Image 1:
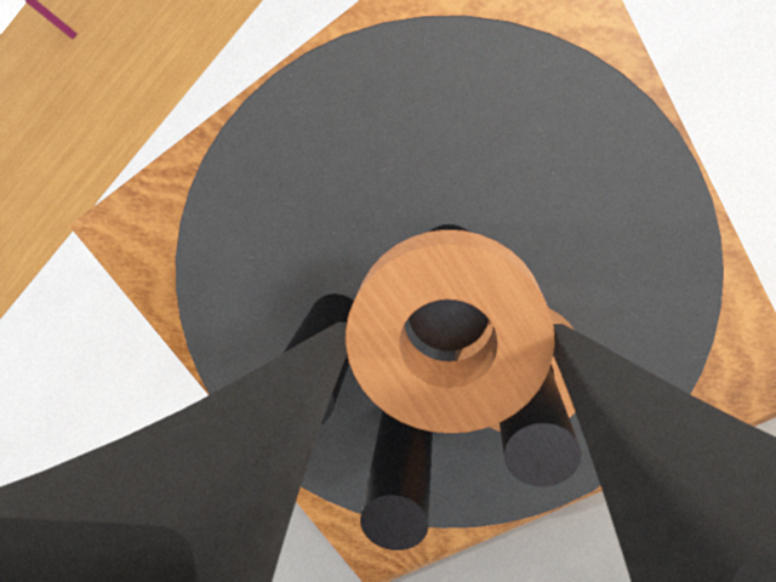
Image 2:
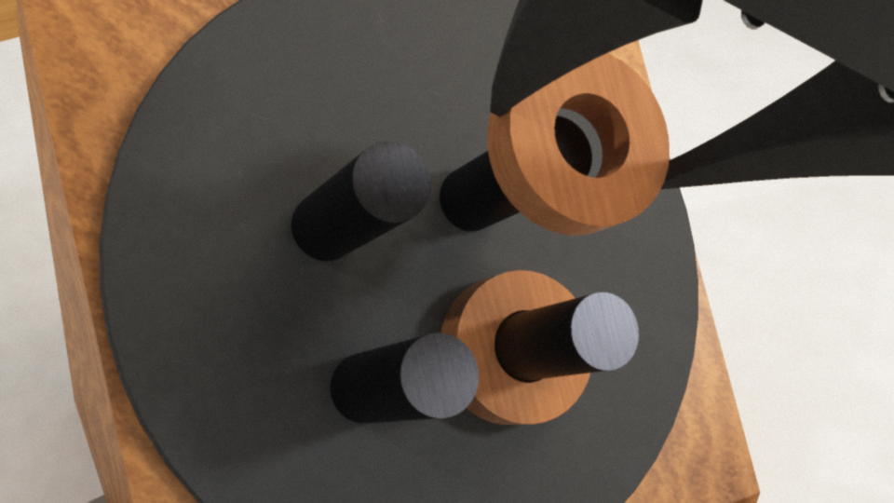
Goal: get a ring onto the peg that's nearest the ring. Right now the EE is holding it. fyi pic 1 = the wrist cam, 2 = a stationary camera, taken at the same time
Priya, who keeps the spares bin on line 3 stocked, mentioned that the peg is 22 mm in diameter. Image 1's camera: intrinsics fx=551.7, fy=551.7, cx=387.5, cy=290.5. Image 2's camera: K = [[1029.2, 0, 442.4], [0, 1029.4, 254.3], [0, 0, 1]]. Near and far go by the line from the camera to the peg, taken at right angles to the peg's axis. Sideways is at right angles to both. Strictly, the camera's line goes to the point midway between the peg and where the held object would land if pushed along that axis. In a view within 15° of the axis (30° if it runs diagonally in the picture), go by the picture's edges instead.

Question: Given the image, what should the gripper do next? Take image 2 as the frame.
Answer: It's lined up and straight, so slide it straight on.
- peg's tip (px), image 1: [448, 314]
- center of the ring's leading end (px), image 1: [448, 321]
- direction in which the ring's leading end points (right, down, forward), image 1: [0.10, -0.34, 0.93]
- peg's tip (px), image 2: [558, 152]
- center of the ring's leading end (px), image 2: [566, 148]
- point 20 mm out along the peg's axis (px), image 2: [596, 133]
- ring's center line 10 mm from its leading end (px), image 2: [584, 139]
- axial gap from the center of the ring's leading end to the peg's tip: 4.5 mm
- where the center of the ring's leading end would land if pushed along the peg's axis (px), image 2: [558, 153]
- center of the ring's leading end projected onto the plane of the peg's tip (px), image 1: [448, 315]

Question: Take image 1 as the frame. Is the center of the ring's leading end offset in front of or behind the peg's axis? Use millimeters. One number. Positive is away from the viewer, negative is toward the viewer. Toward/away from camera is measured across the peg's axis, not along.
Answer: 0.2

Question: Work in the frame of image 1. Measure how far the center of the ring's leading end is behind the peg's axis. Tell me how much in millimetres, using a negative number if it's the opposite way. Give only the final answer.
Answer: 0.2
